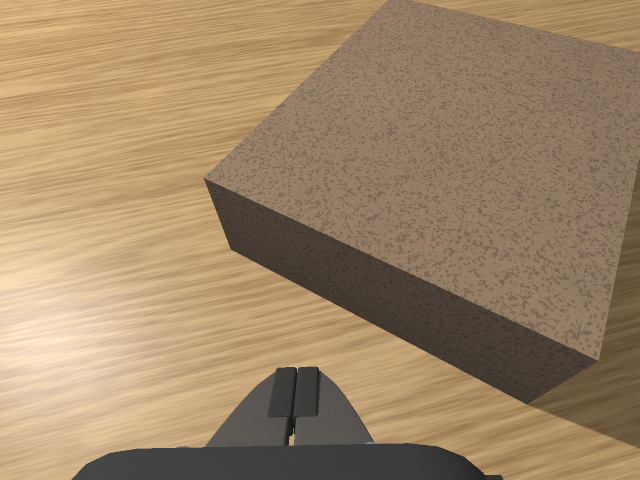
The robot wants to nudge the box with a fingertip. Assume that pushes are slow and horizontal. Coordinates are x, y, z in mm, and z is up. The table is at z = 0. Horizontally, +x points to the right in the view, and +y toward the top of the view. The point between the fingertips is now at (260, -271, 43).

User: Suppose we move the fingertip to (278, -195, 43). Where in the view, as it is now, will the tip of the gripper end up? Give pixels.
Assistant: (346, 190)

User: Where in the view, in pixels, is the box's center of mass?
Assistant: (444, 153)

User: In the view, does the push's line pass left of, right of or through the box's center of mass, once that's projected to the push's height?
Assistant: Left of it

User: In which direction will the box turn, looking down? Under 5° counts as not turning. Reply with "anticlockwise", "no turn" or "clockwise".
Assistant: clockwise
